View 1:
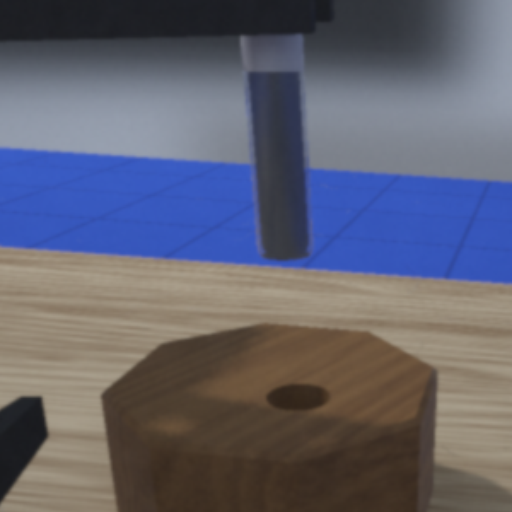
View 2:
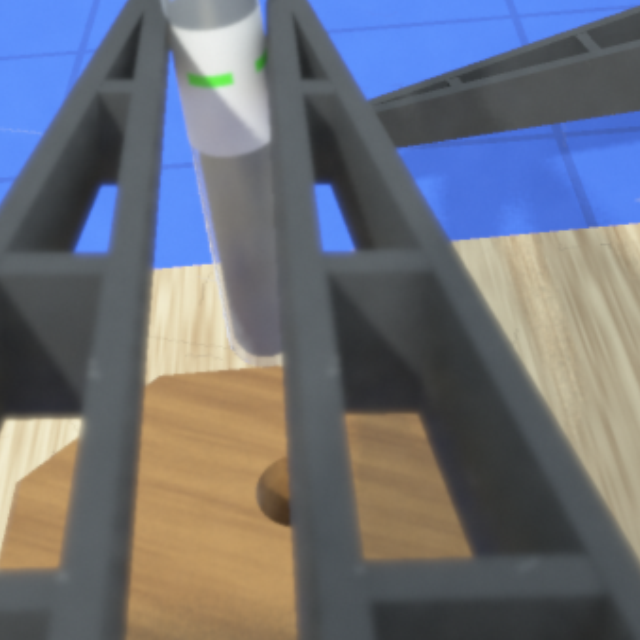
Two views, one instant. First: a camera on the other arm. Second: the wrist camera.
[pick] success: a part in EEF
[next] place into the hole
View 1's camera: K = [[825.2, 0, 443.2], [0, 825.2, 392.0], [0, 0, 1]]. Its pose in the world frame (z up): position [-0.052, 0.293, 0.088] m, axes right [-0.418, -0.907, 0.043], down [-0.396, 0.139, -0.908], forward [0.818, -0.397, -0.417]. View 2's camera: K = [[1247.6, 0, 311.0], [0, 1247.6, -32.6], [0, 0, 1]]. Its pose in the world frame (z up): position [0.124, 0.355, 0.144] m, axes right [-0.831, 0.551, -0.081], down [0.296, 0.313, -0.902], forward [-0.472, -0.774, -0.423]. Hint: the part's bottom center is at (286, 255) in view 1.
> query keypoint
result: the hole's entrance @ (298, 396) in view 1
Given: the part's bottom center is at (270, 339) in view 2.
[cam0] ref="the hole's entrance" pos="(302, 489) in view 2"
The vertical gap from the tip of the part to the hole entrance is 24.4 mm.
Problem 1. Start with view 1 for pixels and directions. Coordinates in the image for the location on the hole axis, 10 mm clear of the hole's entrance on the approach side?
(296, 342)
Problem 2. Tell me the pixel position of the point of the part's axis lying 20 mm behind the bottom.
(277, 124)
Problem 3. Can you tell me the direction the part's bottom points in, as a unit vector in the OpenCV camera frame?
[-0.01, 0.93, 0.38]
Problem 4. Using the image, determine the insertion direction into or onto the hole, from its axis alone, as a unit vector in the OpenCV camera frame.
[-0.04, 0.91, 0.42]
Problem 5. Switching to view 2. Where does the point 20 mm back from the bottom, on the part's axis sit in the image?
(244, 191)
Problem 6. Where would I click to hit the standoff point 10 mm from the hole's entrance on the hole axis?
(294, 425)
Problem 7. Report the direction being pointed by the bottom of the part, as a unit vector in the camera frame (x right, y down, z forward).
[0.12, 0.88, 0.46]
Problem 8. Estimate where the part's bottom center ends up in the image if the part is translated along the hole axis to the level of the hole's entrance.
(290, 502)
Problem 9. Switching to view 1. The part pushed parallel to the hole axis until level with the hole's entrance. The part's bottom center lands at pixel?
(291, 392)
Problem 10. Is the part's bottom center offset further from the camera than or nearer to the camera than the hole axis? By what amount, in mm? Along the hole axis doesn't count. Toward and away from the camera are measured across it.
further, 1.9 mm
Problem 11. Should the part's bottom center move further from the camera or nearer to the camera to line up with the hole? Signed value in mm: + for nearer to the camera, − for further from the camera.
1.9
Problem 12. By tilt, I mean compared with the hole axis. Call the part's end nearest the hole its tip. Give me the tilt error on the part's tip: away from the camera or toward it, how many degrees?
Toward the camera, 3°
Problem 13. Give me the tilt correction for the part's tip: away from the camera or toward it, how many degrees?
Away from the camera, 3°
